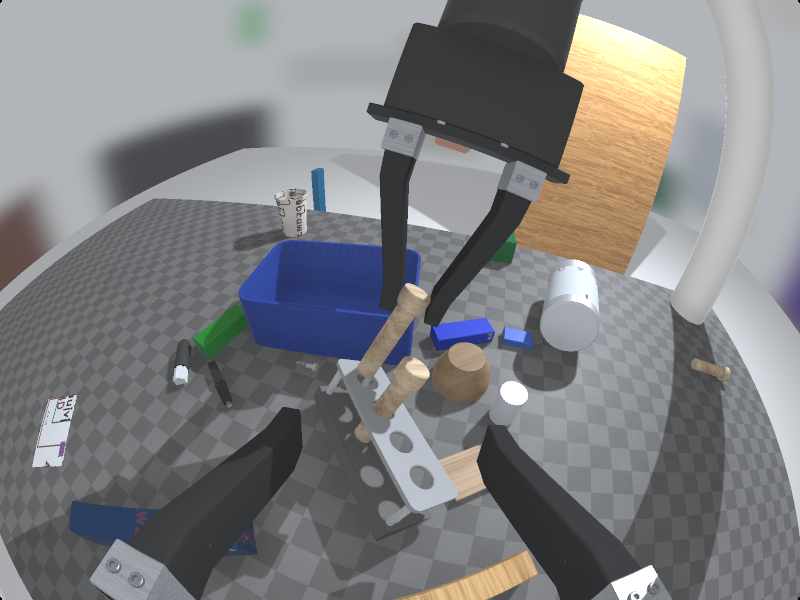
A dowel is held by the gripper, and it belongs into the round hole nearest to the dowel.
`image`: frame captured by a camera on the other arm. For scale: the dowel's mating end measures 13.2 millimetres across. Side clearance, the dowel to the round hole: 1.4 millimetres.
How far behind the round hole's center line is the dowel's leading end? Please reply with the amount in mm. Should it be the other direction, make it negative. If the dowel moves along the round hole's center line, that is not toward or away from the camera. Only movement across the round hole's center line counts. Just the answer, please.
3.4
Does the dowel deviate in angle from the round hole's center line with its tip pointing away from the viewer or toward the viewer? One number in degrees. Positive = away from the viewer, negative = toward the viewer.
0
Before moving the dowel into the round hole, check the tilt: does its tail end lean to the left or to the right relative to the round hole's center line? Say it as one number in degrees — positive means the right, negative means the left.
0
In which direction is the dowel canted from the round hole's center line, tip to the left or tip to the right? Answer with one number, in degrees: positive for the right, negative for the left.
0
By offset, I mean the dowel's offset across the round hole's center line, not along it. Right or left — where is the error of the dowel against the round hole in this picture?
Left
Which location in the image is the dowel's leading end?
(365, 371)
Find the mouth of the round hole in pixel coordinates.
(368, 380)
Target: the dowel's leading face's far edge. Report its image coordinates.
(368, 367)
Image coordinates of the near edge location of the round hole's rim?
(364, 385)
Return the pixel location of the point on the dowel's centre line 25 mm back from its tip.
(383, 344)
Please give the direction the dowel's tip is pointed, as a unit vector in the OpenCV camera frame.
[-0.51, 0.79, 0.33]
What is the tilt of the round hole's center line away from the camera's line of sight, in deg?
55
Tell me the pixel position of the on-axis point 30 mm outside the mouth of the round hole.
(390, 348)
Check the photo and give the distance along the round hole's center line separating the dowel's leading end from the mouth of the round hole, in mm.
2.5
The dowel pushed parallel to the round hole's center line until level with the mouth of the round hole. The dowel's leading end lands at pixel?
(363, 373)
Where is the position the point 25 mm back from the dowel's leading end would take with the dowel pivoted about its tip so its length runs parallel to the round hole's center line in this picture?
(383, 344)
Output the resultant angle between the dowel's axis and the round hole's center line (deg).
0
